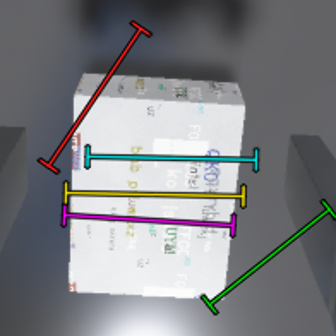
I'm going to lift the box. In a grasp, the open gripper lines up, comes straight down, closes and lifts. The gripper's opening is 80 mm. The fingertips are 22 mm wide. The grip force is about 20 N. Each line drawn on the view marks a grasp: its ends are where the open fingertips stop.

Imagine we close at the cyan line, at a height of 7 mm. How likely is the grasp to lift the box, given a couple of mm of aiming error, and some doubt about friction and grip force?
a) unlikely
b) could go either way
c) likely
a
